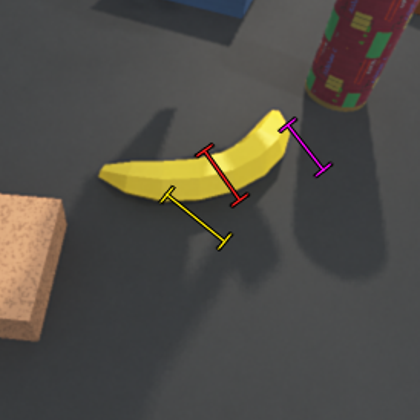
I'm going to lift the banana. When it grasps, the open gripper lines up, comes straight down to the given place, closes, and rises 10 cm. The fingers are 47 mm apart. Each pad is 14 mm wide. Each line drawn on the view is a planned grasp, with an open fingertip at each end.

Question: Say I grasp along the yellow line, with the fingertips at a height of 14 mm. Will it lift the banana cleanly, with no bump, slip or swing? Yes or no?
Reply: No
